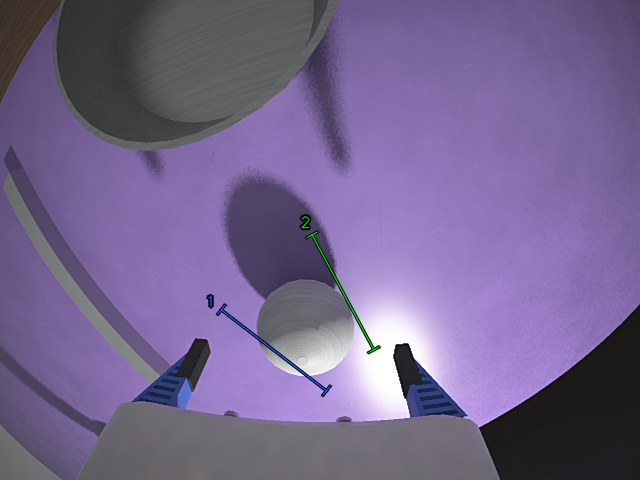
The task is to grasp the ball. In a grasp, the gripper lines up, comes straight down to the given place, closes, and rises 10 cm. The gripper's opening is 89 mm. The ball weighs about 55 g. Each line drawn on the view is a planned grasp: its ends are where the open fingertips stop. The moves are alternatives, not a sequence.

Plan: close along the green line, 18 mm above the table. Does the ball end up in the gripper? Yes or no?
No

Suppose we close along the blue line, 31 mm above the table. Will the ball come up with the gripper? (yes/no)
no

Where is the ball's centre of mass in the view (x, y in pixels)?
[305, 327]
